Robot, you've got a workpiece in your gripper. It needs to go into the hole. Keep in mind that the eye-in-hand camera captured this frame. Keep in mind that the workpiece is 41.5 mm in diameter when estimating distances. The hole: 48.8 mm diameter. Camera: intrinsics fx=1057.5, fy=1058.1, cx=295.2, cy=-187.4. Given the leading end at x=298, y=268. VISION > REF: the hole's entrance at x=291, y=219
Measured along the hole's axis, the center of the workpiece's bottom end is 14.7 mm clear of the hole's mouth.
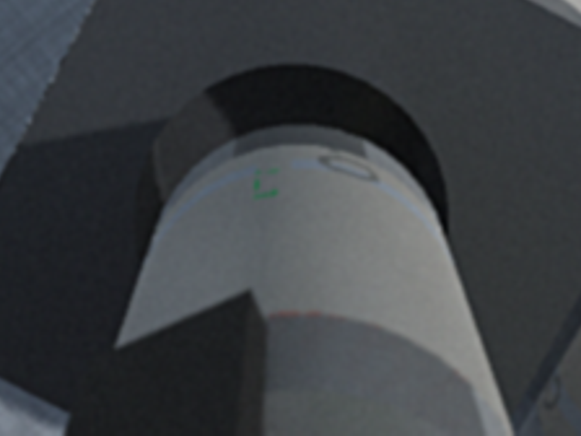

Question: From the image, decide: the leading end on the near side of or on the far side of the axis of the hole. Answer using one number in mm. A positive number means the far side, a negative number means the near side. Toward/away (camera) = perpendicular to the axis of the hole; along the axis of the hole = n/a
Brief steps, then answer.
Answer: Leading end at x=298, y=268, hole at x=291, y=219
Gap along the axis ≈ 14.7 mm
Pushed straight in, it lands at x=296, y=223
Its miss has a component of 4.1 px to the far side
Scale that way ≈ 6.36 px/mm
Offset = 4.1 / 6.36 = 0.6 mm
=> 0.6
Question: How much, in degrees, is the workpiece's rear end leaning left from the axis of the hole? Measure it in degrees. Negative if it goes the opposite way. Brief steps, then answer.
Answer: Leading end at x=298, y=268
30 mm back along its center line: x=299, y=384
If it were straight, that would be at x=304, y=397
The difference has a component of 4.4 px left
At about 8.93 px/mm, that's 4.4 / 8.93 = 0.5 mm
Its rear end leans asin(0.5 / 30) = 1° that way, so its leading end points right
=> 1
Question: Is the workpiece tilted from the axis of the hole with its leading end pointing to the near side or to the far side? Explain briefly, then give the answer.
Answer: Leading end at x=298, y=268
30 mm back along its center line: x=299, y=384
If it were straight, that would be at x=304, y=397
The difference has a component of 13.1 px to the near side
At about 8.68 px/mm, that's 13.1 / 8.68 = 1.5 mm
Its rear end leans asin(1.5 / 30) = 3° that way, so its leading end points to the far side
=> Far side
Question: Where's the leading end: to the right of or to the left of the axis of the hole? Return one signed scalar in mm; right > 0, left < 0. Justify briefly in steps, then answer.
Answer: Leading end at x=298, y=268, hole at x=291, y=219
Gap along the axis ≈ 14.7 mm
Pushed straight in, it lands at x=296, y=223
Its miss has a component of 4.7 px right
Scale that way ≈ 6.49 px/mm
Offset = 4.7 / 6.49 = 0.7 mm
=> 0.7
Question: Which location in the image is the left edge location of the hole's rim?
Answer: x=133, y=226
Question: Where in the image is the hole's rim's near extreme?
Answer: x=285, y=63
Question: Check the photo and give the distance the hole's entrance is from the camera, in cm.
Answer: 17.5 cm
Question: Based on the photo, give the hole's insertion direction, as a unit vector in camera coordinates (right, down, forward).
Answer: [-0.02, -0.05, 1.00]
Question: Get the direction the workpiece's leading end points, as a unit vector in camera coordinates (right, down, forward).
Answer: [0.00, 0.00, 1.00]
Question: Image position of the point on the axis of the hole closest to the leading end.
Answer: x=293, y=264
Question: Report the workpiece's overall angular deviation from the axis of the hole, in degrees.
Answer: 3°
